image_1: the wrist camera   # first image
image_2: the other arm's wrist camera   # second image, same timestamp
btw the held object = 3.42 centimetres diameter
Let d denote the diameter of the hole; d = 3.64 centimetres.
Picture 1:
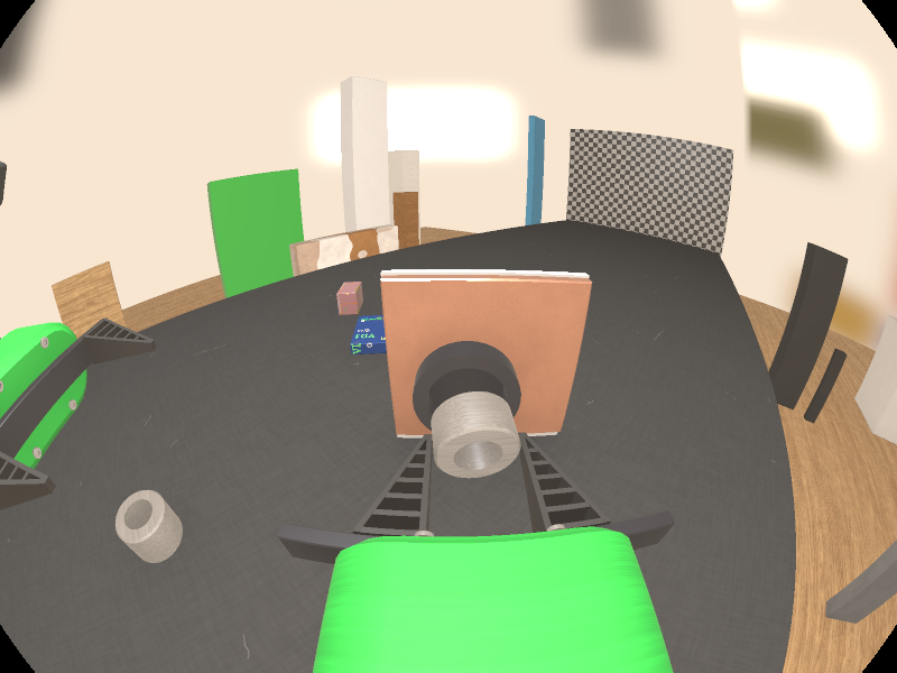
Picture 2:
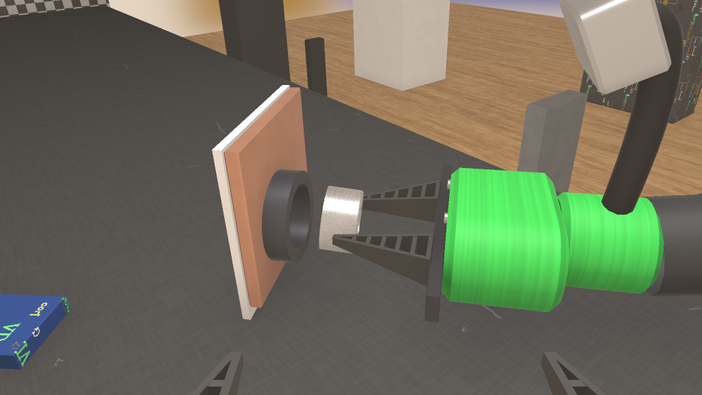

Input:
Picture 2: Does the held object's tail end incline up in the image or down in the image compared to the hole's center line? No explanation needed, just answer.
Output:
down
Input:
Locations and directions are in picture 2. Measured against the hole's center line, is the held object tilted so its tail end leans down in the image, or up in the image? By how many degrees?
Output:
down, 3.3 degrees
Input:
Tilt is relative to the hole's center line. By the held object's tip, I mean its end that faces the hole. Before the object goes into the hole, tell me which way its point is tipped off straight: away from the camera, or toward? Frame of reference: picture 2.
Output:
Toward
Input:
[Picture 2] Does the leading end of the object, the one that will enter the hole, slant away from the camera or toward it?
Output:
toward
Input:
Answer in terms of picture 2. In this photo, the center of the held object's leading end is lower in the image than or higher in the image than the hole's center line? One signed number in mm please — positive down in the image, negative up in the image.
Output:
-0.8
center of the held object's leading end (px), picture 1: (471, 420)
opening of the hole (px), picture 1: (467, 401)
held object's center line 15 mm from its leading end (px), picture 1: (477, 448)
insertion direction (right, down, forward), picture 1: [0.00, -0.45, 0.89]
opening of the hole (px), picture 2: (300, 216)
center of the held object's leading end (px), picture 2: (324, 217)
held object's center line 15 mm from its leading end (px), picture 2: (352, 221)
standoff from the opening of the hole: 13.0 mm
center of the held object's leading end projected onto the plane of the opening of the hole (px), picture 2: (301, 215)
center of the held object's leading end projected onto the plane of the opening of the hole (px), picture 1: (469, 401)
